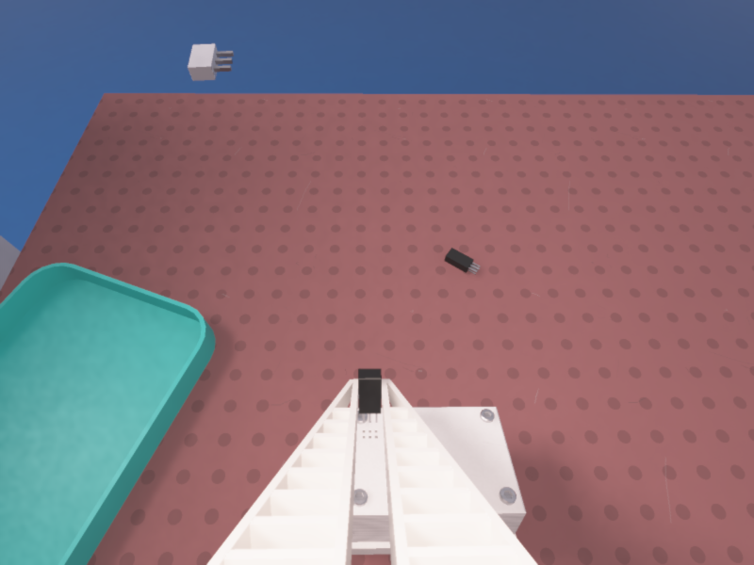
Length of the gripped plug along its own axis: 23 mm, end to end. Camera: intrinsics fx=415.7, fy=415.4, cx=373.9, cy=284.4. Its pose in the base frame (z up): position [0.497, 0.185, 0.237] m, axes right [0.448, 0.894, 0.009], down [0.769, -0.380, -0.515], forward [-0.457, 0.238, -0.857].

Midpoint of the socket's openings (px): (370, 433)
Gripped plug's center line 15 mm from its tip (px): (369, 390)

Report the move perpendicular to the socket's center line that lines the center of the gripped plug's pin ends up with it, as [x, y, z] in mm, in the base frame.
[-0.1, 0.0, 0.0]

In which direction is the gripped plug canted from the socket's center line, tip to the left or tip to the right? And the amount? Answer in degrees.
0°

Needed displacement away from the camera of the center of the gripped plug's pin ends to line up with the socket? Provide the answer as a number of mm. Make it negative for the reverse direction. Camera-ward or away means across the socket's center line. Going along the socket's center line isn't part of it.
0

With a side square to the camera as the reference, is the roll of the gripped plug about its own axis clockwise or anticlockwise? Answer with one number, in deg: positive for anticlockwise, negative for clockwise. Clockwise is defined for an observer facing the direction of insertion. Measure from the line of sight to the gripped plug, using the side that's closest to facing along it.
0

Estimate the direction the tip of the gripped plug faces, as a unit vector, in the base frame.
[0.47, -0.23, -0.85]
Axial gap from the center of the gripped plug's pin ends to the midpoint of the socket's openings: 10 mm
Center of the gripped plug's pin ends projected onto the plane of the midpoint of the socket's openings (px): (370, 434)
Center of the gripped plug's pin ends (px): (370, 419)

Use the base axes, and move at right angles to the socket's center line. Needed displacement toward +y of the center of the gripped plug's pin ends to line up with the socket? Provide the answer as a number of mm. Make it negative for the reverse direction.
0

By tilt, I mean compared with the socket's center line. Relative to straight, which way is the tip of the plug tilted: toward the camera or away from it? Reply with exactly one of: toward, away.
toward

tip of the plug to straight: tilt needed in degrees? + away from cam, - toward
+12°
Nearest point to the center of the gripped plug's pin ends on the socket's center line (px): (370, 419)
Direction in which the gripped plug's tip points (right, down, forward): [0.00, 0.89, 0.46]
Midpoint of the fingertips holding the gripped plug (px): (369, 384)
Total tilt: 12°
